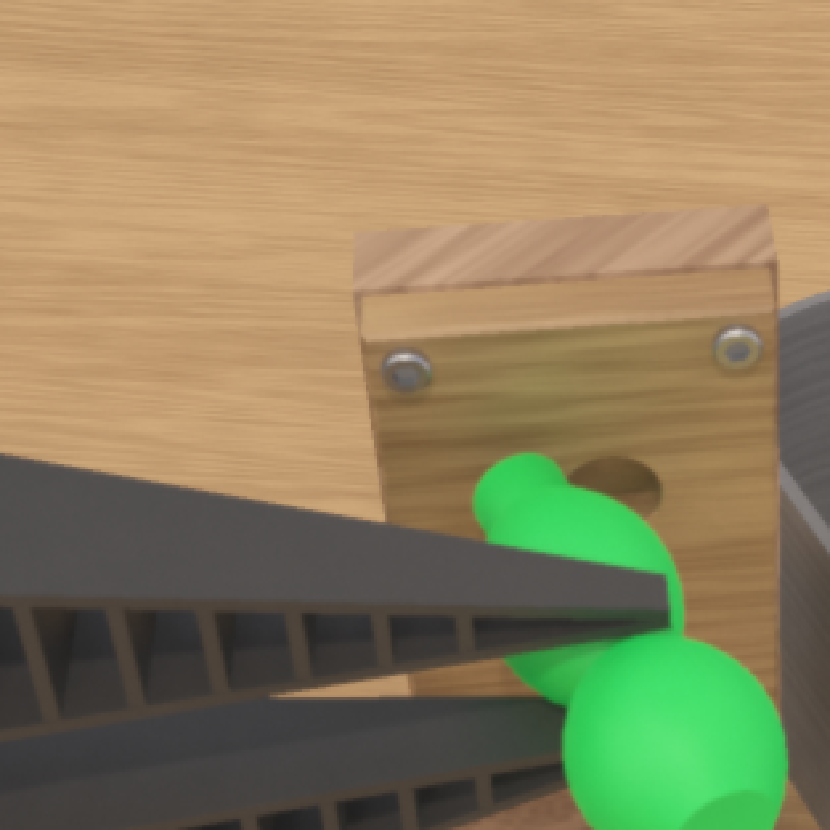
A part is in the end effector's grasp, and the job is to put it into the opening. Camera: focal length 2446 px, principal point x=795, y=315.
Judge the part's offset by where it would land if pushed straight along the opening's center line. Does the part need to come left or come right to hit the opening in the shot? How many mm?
Right, 13.4 mm

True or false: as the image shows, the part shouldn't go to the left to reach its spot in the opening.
True

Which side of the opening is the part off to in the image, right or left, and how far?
Left, 13.4 mm

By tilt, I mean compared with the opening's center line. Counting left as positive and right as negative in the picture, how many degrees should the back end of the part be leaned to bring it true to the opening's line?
19.9°

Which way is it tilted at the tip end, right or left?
left

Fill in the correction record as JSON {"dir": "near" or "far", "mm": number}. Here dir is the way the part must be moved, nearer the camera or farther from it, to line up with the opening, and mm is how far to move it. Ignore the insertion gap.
{"dir": "far", "mm": 5.3}
